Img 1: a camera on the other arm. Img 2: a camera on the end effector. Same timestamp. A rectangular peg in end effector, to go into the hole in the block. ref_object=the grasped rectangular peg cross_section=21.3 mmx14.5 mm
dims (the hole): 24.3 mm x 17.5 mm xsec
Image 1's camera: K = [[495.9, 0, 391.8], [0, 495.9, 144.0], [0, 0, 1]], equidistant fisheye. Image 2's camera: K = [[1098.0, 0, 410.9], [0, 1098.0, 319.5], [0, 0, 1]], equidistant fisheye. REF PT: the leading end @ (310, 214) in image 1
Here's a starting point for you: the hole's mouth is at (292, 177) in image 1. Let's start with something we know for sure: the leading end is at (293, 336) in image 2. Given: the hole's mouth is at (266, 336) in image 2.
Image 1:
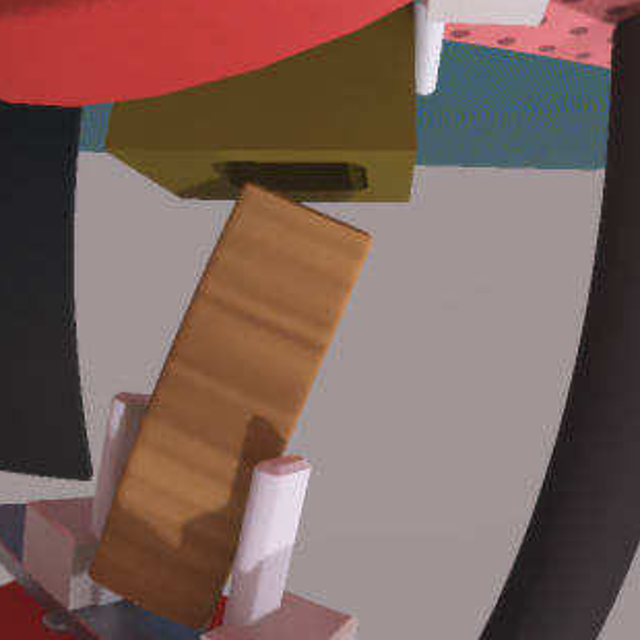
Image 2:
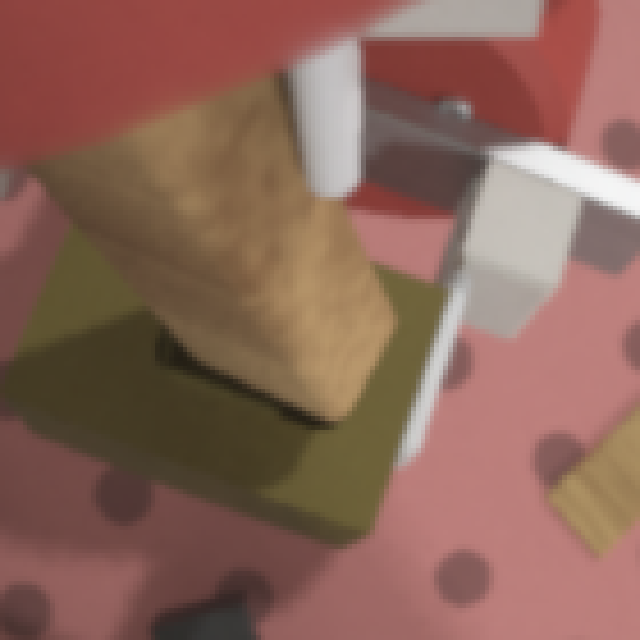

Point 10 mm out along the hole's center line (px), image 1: (289, 238)
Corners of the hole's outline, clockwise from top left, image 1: (204, 161), (364, 161), (369, 191), (237, 189)
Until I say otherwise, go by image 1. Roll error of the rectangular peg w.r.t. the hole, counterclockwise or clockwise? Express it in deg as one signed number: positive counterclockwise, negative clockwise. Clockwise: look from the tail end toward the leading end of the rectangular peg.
-9.1
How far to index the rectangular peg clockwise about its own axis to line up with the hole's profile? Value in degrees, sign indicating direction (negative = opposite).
-9.1
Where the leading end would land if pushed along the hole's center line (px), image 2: (289, 348)
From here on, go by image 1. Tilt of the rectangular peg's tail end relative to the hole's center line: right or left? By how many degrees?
Left, 21.5°
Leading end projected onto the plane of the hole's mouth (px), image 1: (311, 178)
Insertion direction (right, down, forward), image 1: [0.00, -0.94, 0.33]
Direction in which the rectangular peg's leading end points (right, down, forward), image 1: [0.37, -0.87, 0.33]
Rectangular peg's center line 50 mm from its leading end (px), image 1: (194, 486)
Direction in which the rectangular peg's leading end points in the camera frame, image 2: [0.17, 0.40, 0.90]
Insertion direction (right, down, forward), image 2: [-0.18, 0.27, 0.95]
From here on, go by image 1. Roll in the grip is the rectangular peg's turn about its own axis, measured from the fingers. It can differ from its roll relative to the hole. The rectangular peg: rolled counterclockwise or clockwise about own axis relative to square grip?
Clockwise
